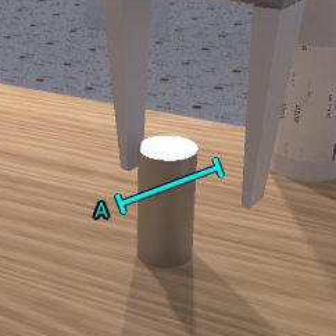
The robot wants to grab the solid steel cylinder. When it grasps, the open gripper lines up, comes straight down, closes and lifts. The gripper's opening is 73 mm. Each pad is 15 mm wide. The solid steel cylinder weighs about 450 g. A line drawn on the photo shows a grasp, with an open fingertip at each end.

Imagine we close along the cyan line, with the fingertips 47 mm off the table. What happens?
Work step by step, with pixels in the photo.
Open fingertips: (120, 203) and (218, 167)
Way in: clear.
The fingers overlap it by 21 mm from their tips.
Width at the pads: 32 mm
Once gripped, the pads press on it head-on.
Weight: about 450 g
Center of mass: (165, 202), 5 mm horizontally from the middle of where it's gripped
The pads can hold that.
Answer: It's held firmly, and lifts cleanly.
